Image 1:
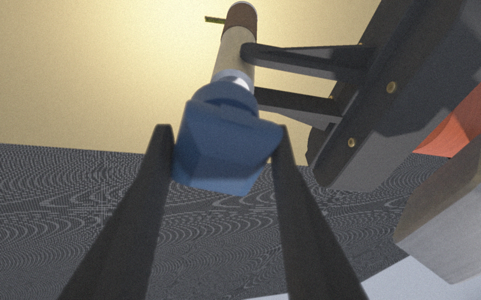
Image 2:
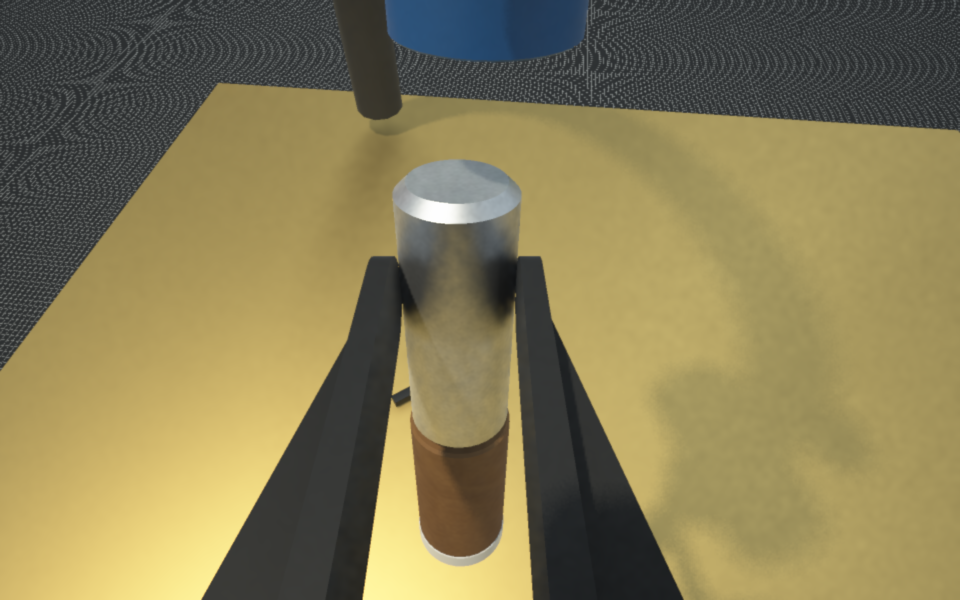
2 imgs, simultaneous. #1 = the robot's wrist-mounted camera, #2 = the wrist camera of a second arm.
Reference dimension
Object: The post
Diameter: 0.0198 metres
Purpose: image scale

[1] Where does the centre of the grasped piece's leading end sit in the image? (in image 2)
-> (485, 31)
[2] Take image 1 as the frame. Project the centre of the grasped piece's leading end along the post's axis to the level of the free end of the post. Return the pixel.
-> (228, 83)
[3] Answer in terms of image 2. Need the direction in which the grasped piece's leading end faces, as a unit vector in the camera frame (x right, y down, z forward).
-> [-0.02, 0.75, 0.66]
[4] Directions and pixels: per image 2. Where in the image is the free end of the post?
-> (457, 180)
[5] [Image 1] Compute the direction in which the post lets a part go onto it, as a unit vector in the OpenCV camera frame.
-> [0.05, -0.69, 0.72]
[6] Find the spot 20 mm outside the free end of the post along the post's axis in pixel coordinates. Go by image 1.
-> (227, 120)
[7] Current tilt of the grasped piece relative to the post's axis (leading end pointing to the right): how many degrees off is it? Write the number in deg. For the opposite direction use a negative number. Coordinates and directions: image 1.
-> -4
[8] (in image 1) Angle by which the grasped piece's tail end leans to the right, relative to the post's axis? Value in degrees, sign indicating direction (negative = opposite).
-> 4
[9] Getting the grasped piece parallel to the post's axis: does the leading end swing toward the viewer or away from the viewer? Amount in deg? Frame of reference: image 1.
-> 0 degrees
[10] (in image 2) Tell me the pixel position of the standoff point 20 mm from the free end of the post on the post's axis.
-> (455, 35)
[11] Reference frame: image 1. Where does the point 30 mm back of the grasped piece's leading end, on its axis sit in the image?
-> (220, 173)
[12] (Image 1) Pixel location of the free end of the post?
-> (231, 92)
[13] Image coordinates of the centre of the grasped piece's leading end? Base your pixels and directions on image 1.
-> (223, 111)
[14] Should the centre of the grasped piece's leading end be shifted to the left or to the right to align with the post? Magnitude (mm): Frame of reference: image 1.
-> right, 1.7 mm
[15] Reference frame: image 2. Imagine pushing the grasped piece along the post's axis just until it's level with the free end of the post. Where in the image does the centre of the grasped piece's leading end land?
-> (483, 175)
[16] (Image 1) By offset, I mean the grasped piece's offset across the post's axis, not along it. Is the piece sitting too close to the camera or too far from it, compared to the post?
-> Too close
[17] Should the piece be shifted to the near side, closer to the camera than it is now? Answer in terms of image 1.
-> No
